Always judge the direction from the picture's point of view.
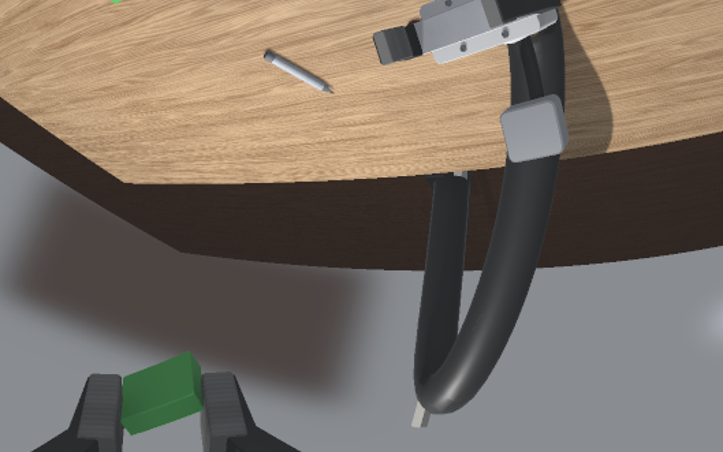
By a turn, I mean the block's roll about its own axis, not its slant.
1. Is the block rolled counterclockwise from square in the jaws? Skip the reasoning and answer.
yes
